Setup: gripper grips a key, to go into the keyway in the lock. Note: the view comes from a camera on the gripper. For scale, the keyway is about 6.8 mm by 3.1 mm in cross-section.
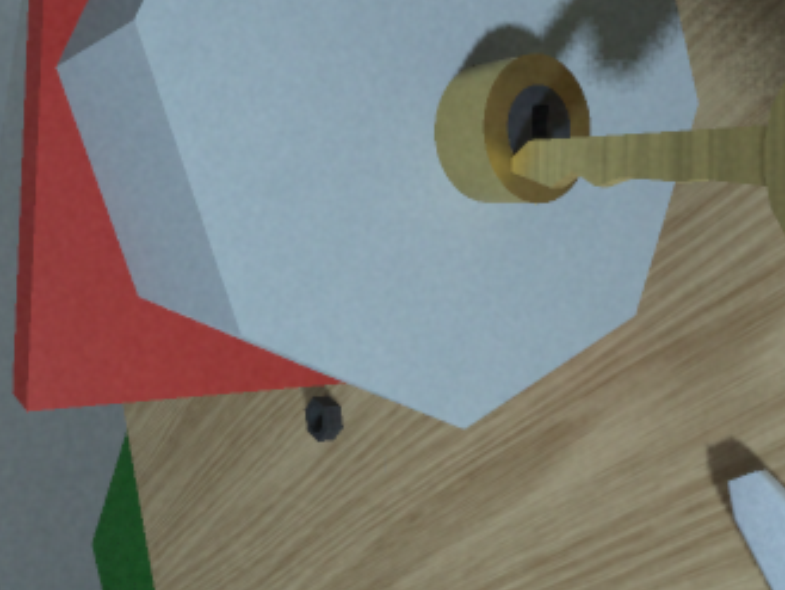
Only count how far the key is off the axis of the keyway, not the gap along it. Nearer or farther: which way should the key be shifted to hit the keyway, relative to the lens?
Farther
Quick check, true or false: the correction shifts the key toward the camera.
False
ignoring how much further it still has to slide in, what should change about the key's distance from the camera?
make it farther
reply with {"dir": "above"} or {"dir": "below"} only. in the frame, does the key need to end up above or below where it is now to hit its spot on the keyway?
{"dir": "above"}
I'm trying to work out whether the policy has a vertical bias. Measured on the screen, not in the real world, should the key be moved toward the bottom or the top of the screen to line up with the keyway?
Top
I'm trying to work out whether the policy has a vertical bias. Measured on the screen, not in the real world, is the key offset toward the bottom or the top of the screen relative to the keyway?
Bottom
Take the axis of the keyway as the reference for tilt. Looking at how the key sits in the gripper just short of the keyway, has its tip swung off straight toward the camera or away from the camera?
Its tip has swung 3° toward the camera.
